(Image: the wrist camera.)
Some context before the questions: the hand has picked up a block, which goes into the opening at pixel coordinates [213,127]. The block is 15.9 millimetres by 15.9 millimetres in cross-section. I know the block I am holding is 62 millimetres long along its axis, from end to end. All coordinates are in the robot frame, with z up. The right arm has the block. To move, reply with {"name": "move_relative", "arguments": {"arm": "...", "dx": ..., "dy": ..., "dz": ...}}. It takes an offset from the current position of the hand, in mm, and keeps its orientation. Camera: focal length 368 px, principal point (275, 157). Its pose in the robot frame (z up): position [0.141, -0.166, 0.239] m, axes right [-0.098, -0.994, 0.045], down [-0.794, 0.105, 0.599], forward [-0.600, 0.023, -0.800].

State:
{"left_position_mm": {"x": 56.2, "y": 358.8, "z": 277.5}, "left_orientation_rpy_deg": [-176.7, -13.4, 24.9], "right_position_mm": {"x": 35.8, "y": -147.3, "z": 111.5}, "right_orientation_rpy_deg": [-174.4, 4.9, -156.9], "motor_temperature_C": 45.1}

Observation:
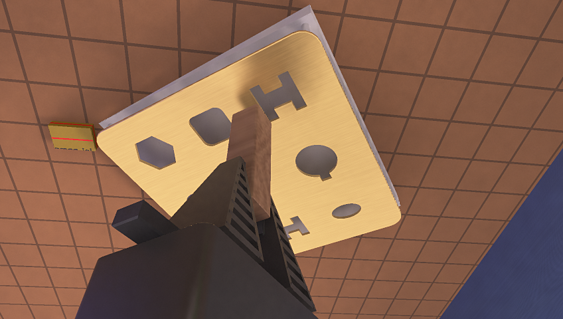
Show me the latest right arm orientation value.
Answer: [-174.4, 4.9, -156.9]
